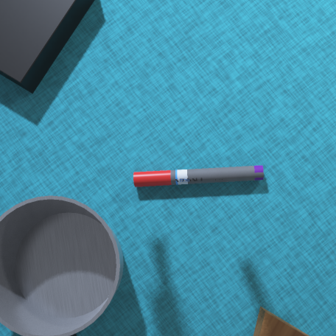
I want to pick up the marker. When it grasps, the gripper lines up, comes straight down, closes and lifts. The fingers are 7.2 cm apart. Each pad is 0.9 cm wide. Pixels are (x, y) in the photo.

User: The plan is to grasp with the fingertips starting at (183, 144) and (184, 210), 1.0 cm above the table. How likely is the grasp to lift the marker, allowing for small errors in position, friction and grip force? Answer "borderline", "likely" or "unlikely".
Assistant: borderline
